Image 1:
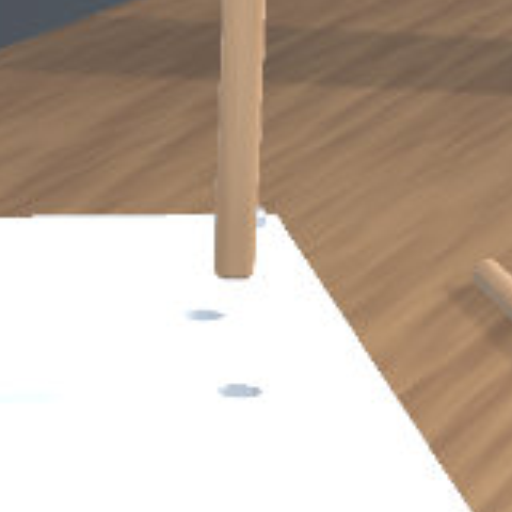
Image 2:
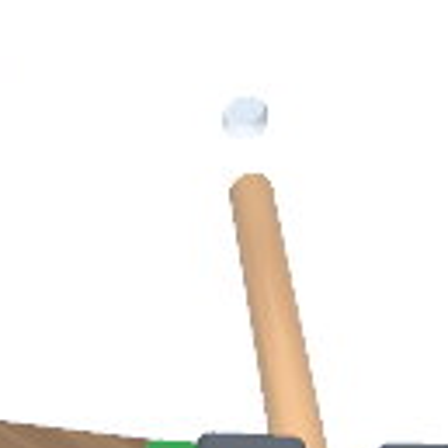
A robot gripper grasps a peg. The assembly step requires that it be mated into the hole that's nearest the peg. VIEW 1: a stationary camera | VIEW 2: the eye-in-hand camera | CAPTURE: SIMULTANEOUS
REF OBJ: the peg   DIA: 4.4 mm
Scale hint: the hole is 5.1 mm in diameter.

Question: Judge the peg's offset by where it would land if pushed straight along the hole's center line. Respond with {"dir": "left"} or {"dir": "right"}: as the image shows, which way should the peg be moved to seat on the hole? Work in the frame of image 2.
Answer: {"dir": "right"}
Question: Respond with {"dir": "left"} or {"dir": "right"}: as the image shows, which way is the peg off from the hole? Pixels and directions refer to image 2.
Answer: {"dir": "left"}
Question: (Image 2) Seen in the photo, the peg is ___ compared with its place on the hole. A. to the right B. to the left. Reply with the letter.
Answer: B
